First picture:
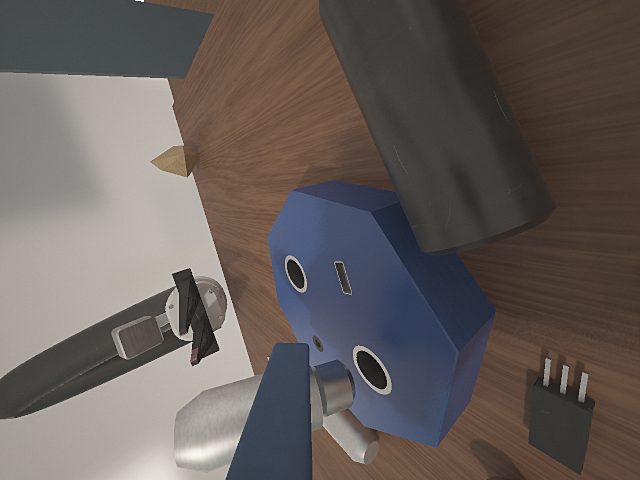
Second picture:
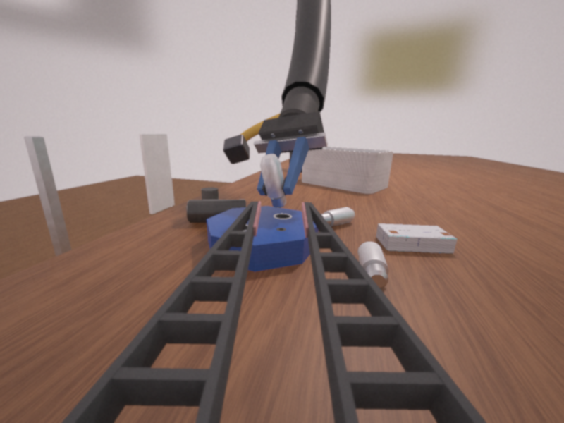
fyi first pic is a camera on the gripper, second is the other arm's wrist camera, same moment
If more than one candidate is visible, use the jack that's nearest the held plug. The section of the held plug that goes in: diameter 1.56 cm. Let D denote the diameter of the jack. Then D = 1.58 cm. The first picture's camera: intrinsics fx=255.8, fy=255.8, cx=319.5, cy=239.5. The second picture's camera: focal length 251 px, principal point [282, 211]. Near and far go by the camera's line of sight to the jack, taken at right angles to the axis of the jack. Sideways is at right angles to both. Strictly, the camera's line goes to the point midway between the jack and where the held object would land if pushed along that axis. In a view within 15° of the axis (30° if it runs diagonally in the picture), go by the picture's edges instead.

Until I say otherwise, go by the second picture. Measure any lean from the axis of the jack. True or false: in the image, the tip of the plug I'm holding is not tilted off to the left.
True

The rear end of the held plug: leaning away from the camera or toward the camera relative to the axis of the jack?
Toward

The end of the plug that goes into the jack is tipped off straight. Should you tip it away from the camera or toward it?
toward

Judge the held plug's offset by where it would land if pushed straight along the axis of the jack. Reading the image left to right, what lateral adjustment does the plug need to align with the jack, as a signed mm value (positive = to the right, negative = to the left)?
+3.3 mm

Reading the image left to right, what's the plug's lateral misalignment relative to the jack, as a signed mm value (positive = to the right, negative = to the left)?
-3.3 mm

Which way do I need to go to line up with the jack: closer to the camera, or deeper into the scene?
Closer to the camera.

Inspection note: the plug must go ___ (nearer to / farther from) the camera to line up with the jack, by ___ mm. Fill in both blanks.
Nearer to, 1.0 mm

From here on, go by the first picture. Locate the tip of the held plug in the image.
[348, 380]

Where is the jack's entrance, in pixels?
[370, 369]

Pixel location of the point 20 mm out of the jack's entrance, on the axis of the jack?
[332, 402]

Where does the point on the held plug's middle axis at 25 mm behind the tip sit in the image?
[280, 403]

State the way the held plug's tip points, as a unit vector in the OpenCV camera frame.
[0.93, -0.10, 0.36]

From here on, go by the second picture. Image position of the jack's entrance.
[282, 216]

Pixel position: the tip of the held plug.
[279, 205]

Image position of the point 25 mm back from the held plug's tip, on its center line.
[274, 184]

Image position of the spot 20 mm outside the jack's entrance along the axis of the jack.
[283, 198]

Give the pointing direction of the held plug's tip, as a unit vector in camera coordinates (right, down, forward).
[0.20, 0.85, 0.48]

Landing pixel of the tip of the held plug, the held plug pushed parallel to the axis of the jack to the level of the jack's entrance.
[279, 215]

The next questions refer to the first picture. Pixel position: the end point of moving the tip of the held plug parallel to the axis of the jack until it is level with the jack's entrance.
[370, 362]

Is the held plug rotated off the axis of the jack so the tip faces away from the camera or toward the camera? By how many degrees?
1 degree toward
